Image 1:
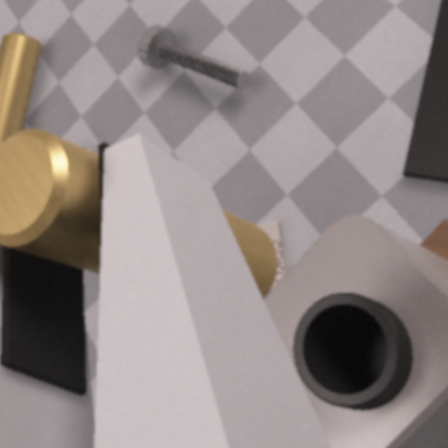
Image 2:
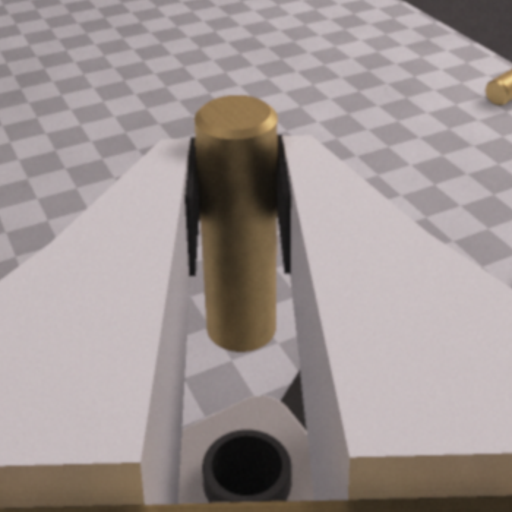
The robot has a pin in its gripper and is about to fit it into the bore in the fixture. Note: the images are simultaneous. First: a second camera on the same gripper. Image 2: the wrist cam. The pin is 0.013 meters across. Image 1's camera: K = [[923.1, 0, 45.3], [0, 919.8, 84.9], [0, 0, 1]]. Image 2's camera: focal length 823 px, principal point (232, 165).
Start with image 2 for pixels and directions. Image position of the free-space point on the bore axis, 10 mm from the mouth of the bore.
(245, 431)
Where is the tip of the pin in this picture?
(241, 330)
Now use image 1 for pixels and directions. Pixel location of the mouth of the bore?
(343, 348)
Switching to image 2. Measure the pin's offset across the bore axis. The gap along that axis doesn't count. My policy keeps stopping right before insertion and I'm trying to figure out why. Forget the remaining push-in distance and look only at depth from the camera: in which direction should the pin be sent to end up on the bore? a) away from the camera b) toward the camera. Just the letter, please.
b
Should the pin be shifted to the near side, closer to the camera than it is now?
Yes
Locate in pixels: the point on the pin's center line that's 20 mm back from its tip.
(239, 246)
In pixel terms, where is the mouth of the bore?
(246, 464)
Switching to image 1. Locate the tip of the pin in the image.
(239, 267)
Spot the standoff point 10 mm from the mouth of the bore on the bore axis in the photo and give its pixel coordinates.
(315, 339)
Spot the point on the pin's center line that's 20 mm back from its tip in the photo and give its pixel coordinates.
(158, 237)
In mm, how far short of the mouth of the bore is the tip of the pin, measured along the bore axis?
28.9 mm
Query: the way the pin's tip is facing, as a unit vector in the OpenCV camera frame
[0.65, 0.33, 0.68]
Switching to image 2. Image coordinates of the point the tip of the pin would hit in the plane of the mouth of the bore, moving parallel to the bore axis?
(244, 432)
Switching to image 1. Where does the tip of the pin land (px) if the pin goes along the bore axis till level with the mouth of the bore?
(329, 301)
